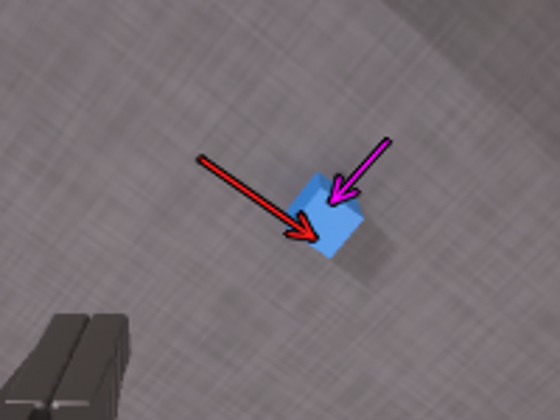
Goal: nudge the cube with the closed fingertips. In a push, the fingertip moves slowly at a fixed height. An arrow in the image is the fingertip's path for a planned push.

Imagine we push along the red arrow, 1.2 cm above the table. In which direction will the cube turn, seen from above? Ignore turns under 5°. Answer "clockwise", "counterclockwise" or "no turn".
counterclockwise
